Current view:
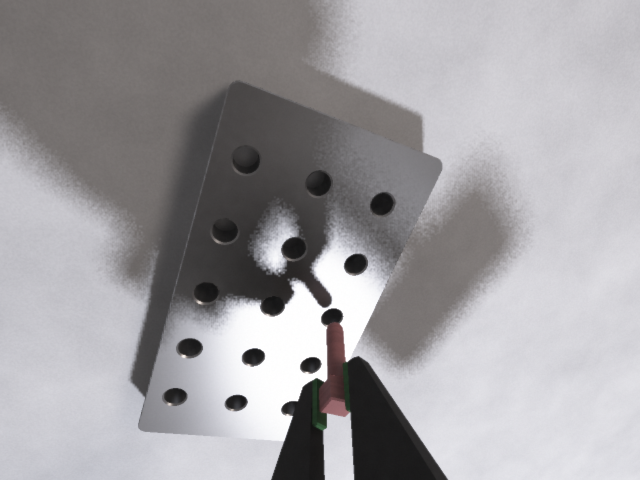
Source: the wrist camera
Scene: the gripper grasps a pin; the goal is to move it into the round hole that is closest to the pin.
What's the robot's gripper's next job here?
Swing the pin's rear end 15° right and 9° toward the camera, pivoting on its tip. Shift the pin 1.7 mm away from the camera. Then push it straight in.
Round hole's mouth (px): [332, 317]
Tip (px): [334, 324]
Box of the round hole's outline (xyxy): [321, 309, 342, 326]
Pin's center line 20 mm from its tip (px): [337, 375]
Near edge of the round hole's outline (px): [329, 310]
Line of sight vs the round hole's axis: 40°
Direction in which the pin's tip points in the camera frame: [0.00, -0.60, 0.80]
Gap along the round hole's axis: 5.8 mm
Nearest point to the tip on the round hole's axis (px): [336, 327]
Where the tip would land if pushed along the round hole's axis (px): [330, 314]
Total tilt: 18°
